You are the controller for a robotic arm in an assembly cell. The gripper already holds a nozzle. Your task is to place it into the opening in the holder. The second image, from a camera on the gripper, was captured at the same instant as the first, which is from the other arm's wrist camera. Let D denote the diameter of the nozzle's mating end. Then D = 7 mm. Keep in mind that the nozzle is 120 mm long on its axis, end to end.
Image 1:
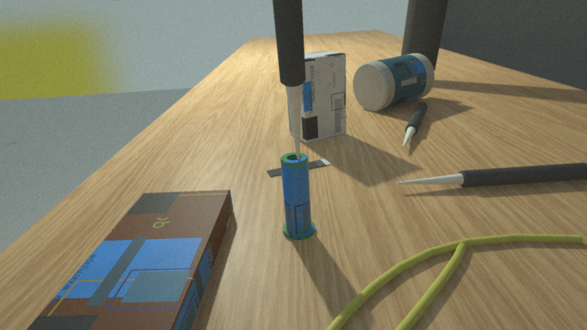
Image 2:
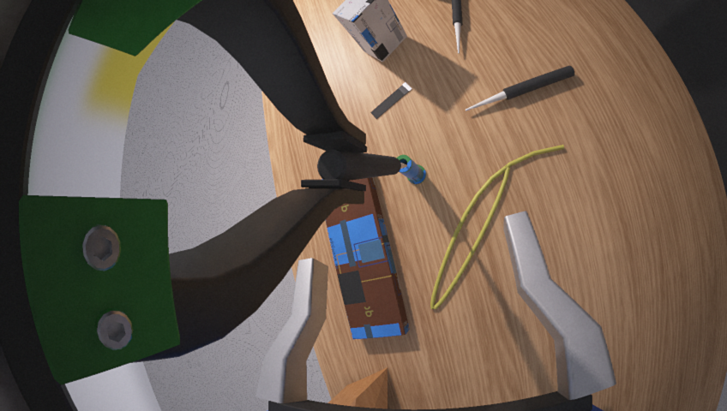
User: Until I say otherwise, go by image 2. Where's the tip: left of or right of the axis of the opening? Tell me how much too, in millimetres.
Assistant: Right, 3 mm

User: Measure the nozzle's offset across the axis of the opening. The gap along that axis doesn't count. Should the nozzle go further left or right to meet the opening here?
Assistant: left

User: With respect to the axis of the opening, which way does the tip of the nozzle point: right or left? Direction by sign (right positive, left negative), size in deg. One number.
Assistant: -4

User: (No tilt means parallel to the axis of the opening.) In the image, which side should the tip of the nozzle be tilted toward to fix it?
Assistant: Right

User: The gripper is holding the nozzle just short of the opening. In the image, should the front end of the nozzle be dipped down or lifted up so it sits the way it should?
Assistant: down

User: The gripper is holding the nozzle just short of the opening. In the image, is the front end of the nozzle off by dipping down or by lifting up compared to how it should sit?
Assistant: up

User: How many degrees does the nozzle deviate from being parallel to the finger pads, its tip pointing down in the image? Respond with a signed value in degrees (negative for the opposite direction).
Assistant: -9

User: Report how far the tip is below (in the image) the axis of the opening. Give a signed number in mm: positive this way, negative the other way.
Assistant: 2
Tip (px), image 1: (298, 158)
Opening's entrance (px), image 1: (294, 157)
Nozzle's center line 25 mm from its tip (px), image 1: (295, 114)
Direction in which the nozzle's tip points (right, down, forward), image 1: [0.07, 0.79, 0.61]
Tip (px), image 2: (406, 165)
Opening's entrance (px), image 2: (402, 163)
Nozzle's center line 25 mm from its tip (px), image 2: (398, 165)
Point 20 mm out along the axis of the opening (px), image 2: (394, 156)
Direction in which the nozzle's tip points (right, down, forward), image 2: [0.36, -0.14, 0.92]
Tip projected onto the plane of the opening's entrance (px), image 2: (406, 165)
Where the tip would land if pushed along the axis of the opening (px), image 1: (298, 159)
